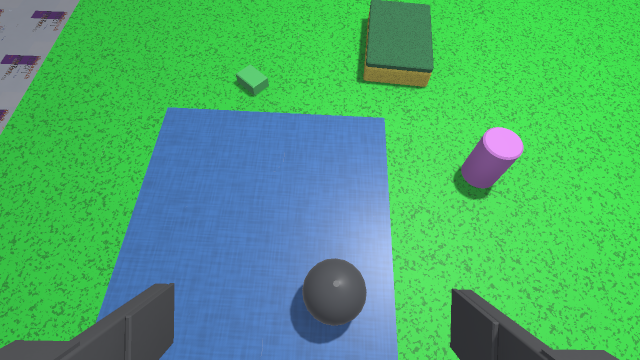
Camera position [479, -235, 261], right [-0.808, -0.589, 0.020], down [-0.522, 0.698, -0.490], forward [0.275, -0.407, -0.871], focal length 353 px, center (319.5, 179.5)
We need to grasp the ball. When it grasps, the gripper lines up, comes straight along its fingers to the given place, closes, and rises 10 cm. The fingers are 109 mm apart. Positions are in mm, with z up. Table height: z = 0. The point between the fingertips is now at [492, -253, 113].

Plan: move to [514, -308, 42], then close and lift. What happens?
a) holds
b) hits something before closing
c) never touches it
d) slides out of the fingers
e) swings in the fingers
c
